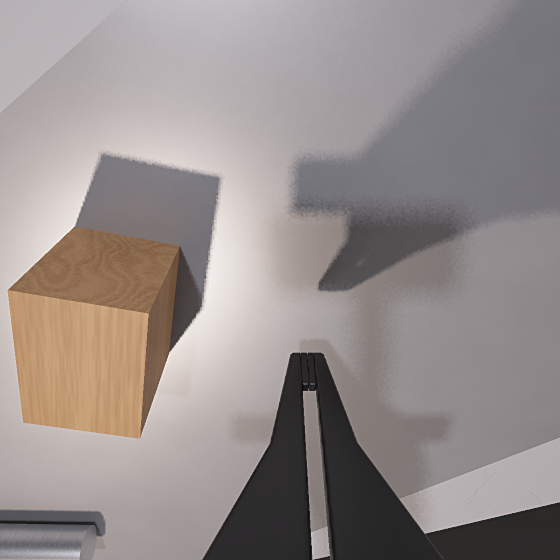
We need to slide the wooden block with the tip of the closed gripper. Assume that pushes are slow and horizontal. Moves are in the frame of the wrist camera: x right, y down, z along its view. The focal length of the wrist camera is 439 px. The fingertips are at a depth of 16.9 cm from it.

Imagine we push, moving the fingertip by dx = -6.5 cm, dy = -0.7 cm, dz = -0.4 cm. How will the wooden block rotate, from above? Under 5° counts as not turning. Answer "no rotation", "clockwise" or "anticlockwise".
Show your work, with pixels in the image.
The push goes from (306, 355) to (133, 337).
In the image, it goes mostly left.
The center of mass is at (106, 329). Projected to the push's height, it's at (103, 333).
The push's line passes through the center of mass.
Pushing left, through the center of mass, slides it with almost no turn.
Answer: no rotation

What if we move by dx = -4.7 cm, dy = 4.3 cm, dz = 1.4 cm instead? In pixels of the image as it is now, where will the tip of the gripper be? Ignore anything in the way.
(191, 452)

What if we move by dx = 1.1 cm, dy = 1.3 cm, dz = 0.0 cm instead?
(334, 389)
